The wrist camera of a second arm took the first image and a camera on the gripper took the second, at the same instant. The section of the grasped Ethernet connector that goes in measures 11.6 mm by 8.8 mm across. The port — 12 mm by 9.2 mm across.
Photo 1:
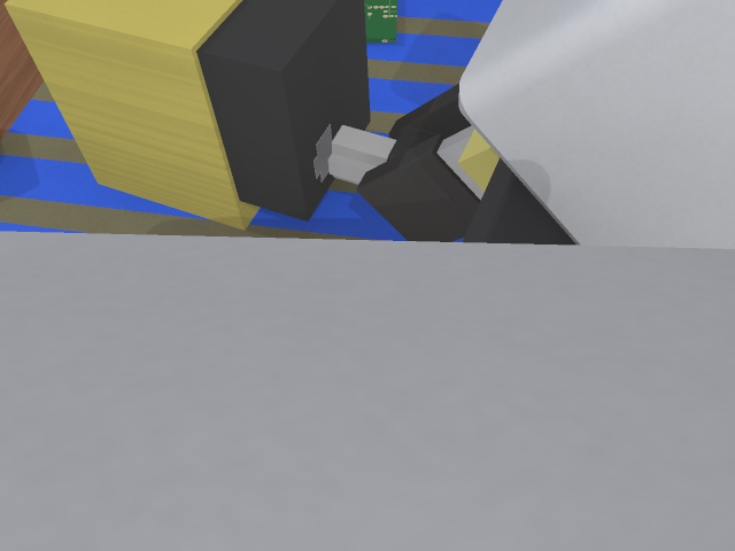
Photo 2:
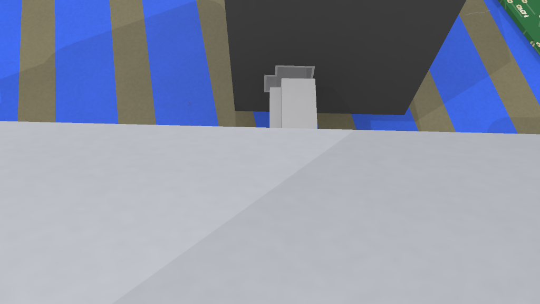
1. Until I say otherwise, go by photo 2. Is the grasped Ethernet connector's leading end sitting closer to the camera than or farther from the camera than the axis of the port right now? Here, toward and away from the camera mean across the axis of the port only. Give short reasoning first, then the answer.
Photo 2: tip at (296, 92), port at (293, 84)
Photo 1: tip at (337, 151), port at (325, 153)
Let g be the gap along the axis, d the offset away from photo 2's camera, and s the offset to the right in photo 2
s ≈ 0.6 mm
In photo 2 it looks 1.8 mm out along the axis: 0.83 g + 0.57 d = 1.8
In photo 1 it looks -1.3 mm across the axis (down is positive): 0.62 d - 0.78 s = -1.3
Solving: g = 3.1 mm, d = -1.3 mm
So: closer
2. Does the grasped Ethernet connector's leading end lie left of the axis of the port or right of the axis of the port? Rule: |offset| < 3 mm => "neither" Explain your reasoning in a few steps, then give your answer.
Tip at (296, 92), port at (293, 84)
Gap along the axis ≈ 3.0 mm
Pushed straight in, it lands at (296, 80)
Its miss has a component of 3.0 px right
Scale that way ≈ 4.74 px/mm
Offset = 3.0 / 4.74 = 0.6 mm
So: neither
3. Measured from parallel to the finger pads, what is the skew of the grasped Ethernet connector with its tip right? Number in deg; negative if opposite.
-1
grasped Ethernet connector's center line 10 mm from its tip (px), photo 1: (375, 162)
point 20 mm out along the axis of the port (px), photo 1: (401, 174)
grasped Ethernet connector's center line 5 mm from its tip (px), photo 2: (296, 114)
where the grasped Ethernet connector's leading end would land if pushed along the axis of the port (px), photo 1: (326, 148)
